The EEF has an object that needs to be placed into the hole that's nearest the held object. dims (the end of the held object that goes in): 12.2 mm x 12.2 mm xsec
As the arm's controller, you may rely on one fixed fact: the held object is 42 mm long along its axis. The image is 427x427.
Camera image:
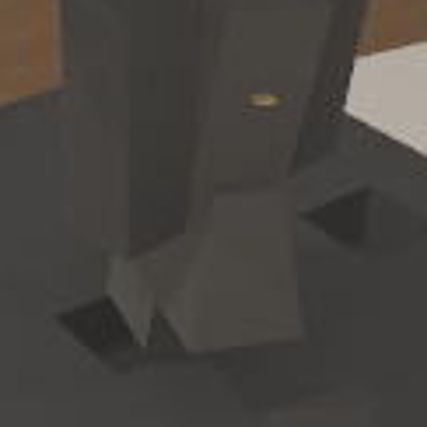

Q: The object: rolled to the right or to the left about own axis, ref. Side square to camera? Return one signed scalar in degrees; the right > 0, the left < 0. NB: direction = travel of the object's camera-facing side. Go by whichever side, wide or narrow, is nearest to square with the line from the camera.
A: +31
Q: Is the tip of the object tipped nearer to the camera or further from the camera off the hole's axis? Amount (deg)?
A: nearer, 1°
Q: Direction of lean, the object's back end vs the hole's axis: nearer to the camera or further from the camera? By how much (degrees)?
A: further, 1°
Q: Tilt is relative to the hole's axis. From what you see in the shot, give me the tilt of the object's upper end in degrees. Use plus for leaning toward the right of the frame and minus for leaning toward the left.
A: 6°
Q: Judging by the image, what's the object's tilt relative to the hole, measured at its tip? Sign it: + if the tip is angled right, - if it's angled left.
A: -6°
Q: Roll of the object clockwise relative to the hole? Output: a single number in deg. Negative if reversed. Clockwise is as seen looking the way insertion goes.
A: +15
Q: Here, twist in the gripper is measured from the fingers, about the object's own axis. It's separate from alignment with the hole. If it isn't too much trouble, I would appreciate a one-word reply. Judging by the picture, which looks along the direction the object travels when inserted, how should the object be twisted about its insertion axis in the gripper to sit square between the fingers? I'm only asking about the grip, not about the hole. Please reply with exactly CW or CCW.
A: CCW
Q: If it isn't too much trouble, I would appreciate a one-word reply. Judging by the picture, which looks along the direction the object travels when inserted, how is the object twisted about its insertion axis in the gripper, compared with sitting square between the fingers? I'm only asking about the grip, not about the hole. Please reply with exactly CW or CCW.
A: CW
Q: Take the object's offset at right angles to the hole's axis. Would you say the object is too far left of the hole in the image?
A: No
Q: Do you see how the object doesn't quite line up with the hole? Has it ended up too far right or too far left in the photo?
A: It's ended up too far right.
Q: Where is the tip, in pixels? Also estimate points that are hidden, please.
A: (171, 316)
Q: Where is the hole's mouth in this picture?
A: (130, 326)
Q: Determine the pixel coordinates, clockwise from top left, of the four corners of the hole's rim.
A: (53, 317), (140, 281), (208, 335), (118, 376)
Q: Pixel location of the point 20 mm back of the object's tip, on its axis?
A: (203, 171)
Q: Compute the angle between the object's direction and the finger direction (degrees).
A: 6°
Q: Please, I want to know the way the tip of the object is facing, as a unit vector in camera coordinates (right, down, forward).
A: [-0.06, 0.77, 0.63]
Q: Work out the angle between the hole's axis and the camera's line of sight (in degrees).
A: 52°
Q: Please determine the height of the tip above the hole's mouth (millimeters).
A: 1.6 mm
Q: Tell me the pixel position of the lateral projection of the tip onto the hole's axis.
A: (130, 315)
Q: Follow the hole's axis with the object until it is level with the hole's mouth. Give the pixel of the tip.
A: (170, 327)
